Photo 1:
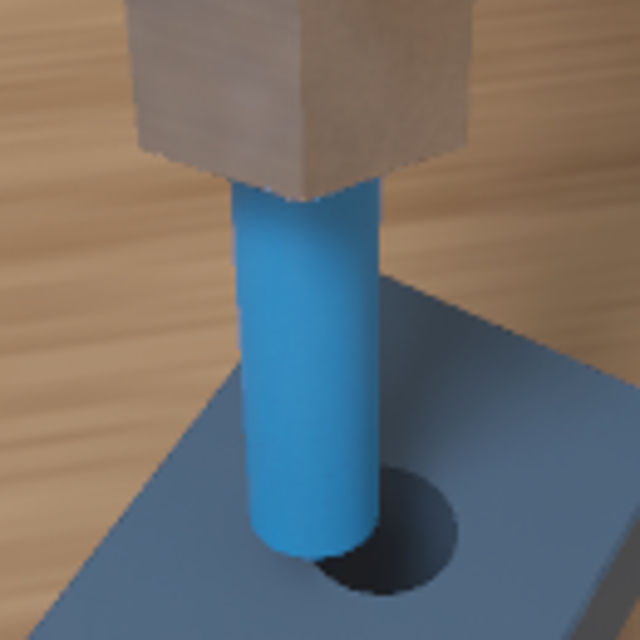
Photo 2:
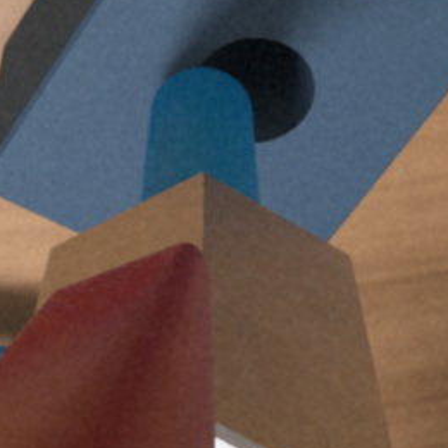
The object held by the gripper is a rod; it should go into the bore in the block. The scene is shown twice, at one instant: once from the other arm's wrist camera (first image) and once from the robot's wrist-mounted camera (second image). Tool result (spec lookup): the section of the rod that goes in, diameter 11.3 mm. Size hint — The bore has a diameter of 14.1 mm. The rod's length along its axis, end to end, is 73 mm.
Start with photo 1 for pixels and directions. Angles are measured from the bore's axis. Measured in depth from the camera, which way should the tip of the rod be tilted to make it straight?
Away from the camera
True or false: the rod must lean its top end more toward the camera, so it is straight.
True
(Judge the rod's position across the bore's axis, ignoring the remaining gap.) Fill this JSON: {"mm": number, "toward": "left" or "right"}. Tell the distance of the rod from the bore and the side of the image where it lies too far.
{"mm": 6.0, "toward": "left"}
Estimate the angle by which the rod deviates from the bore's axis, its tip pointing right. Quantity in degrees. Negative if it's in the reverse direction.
3
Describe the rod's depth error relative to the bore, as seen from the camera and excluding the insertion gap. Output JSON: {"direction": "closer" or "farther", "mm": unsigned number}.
{"direction": "closer", "mm": 1.2}
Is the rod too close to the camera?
Yes.
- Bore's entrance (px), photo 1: [380, 528]
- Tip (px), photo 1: [314, 511]
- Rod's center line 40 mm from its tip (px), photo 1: [304, 125]
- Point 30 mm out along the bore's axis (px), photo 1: [401, 311]
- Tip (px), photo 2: [201, 115]
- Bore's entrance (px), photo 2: [253, 91]
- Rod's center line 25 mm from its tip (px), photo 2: [199, 222]
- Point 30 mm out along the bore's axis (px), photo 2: [276, 267]
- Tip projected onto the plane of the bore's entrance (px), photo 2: [200, 97]
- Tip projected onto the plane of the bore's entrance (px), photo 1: [313, 535]
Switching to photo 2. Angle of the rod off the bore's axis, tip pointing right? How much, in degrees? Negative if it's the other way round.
1
